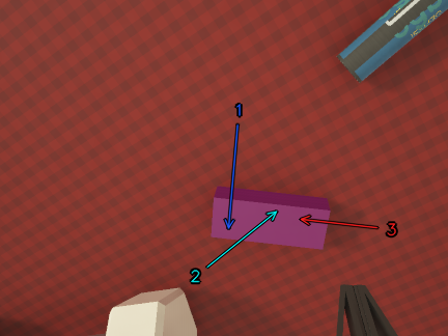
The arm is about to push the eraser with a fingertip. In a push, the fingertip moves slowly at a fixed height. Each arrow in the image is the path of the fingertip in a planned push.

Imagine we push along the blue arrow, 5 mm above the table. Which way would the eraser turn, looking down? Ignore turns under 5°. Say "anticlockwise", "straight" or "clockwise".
anticlockwise
